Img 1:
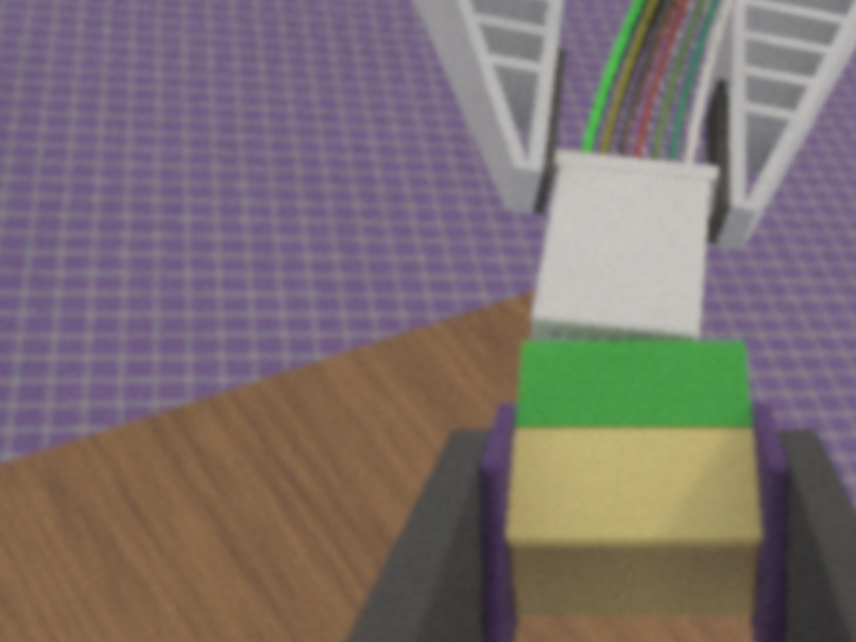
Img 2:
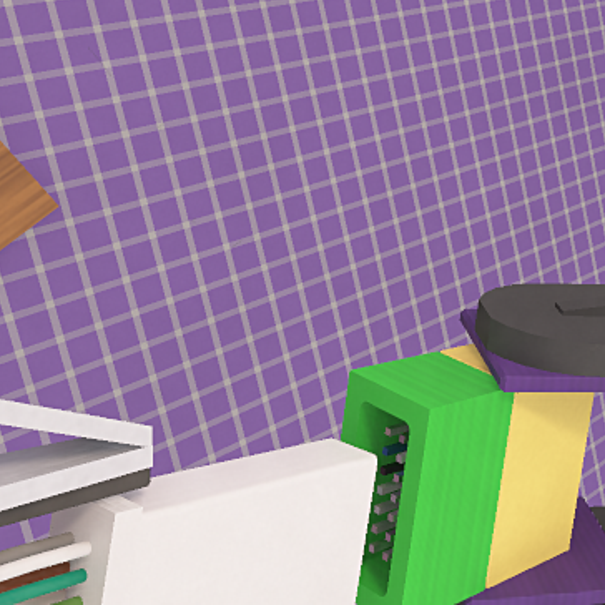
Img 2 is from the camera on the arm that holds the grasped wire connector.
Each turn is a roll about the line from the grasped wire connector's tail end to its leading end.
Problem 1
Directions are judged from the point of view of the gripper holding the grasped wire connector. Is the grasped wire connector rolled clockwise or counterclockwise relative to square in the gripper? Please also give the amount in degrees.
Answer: clockwise, 9 deg
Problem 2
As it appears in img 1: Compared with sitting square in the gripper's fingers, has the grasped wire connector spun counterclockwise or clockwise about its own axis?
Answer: counterclockwise
